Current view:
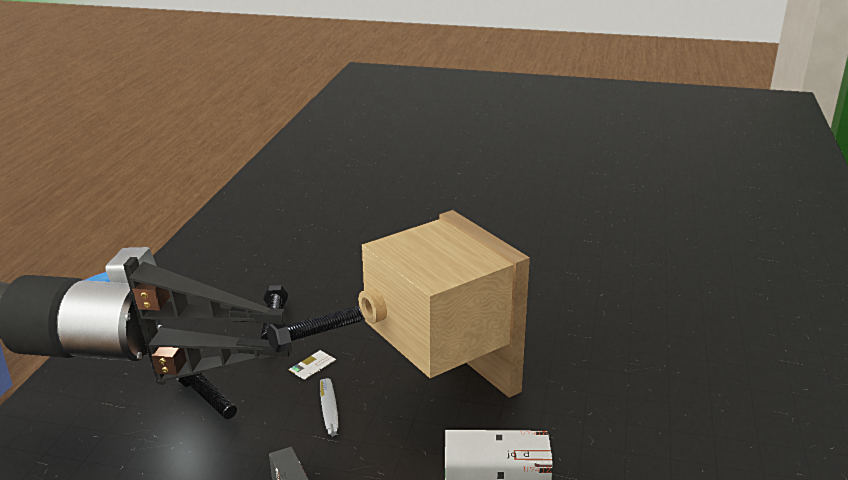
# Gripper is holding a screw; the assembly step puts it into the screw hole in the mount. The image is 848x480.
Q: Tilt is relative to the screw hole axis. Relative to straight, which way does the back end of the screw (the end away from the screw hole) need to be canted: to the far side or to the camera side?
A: Far side
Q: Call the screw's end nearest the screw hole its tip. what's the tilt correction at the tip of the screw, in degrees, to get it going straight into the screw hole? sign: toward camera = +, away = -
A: +3.5°
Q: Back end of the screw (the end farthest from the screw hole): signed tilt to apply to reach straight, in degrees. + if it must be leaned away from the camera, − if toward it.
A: 3.5°
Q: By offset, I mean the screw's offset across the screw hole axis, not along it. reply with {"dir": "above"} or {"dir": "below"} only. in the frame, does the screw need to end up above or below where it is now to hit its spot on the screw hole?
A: {"dir": "above"}
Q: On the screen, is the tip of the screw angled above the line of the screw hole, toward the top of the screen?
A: No
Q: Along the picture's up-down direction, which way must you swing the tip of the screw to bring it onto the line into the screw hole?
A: Upward
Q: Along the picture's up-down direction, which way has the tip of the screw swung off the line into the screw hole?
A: Downward
